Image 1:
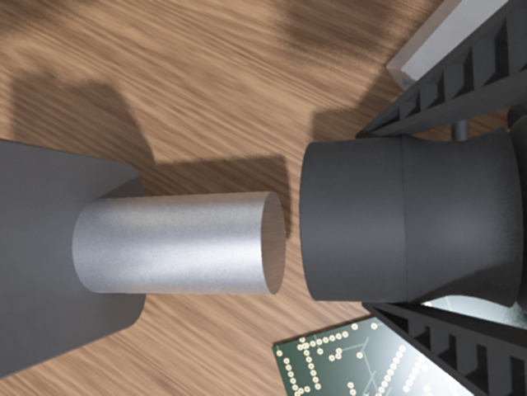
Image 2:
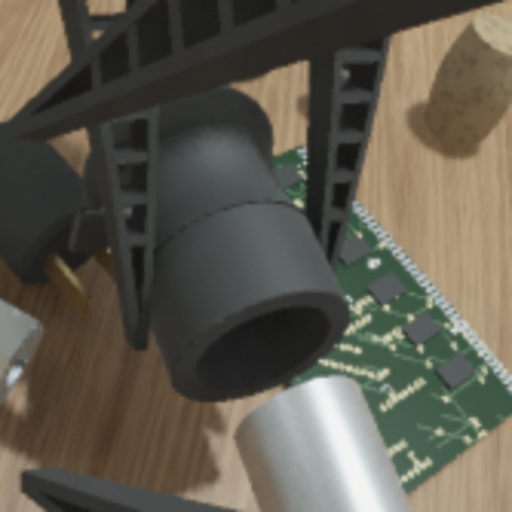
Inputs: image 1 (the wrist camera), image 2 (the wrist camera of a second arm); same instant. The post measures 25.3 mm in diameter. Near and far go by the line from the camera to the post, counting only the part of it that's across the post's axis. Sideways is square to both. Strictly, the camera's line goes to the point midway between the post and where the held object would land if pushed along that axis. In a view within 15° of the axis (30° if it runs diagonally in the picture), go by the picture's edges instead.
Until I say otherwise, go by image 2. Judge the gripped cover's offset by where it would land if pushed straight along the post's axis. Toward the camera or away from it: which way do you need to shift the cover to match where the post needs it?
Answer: Away
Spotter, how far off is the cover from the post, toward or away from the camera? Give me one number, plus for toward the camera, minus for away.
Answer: +8 mm
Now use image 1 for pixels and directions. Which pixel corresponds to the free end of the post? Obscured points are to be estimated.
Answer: (274, 242)
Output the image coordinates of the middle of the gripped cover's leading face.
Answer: (314, 220)
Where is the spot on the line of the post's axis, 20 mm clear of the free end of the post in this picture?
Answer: (356, 241)
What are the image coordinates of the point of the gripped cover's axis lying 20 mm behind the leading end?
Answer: (405, 218)
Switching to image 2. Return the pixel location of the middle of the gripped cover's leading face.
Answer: (263, 351)
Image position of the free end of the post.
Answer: (297, 414)
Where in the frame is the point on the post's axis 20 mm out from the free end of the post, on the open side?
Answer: (259, 325)
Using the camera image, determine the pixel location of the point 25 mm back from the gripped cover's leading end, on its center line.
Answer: (216, 244)
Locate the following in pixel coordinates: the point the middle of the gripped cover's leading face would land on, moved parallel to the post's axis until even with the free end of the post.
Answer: (284, 403)
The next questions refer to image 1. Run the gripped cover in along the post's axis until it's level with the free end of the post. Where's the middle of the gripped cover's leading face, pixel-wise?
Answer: (267, 222)
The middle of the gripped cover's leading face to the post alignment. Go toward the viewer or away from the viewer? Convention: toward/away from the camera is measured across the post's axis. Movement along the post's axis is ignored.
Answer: Away
